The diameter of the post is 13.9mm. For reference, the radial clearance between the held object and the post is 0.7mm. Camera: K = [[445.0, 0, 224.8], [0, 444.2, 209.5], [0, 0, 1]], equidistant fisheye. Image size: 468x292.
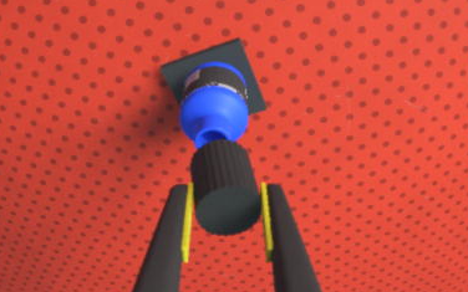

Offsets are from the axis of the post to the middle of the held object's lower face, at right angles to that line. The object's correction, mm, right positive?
-2.7 mm
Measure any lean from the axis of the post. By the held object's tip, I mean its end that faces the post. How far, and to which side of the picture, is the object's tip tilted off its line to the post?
7° to the left
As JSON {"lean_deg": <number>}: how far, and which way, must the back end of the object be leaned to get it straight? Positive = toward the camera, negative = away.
{"lean_deg": -2}
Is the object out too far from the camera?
No
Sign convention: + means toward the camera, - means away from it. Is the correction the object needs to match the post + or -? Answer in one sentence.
The correction is -.
